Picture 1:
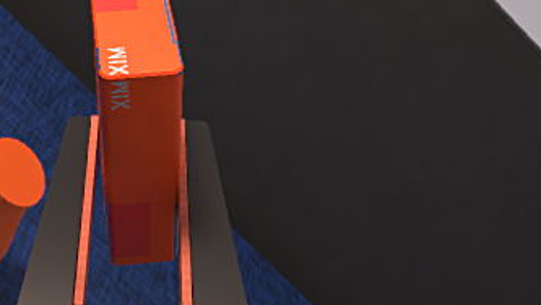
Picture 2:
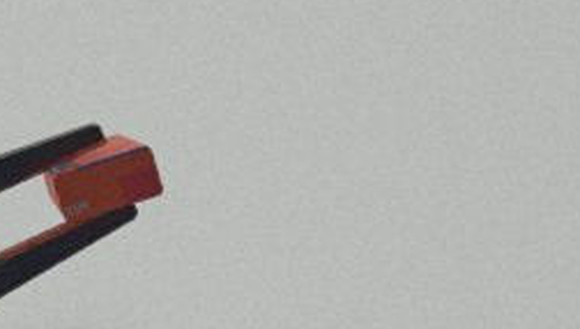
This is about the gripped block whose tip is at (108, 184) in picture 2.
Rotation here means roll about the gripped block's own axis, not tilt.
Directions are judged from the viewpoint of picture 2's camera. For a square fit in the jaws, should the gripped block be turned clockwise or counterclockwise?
counterclockwise
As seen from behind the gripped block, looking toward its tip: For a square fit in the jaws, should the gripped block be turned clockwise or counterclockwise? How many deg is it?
7° clockwise
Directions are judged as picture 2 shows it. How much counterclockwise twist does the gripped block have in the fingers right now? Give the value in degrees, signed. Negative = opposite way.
-7
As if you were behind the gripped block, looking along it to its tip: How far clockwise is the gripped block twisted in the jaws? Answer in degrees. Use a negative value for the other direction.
-7
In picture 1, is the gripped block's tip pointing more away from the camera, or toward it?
away
